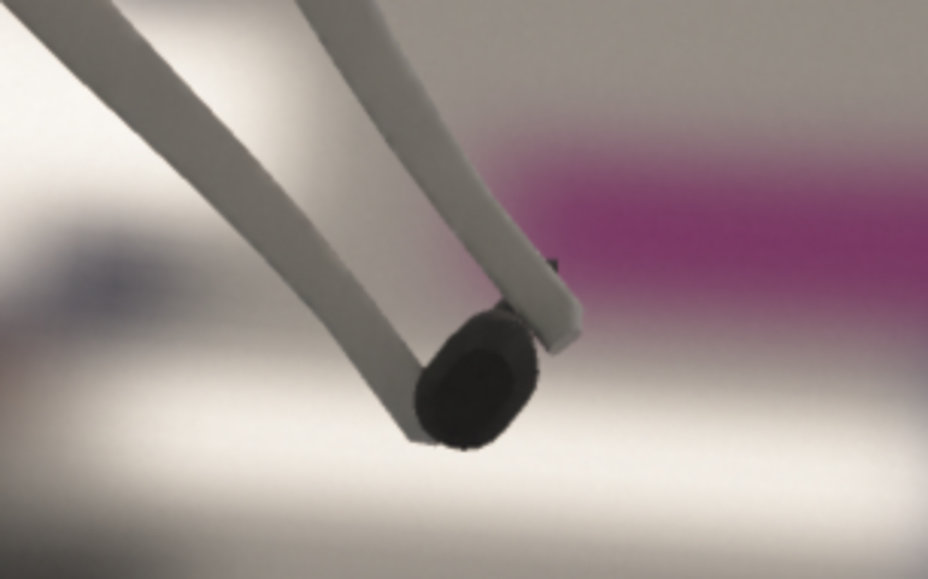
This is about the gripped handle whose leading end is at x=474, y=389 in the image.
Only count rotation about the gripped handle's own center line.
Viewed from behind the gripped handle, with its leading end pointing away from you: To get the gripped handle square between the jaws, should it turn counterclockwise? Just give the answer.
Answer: yes
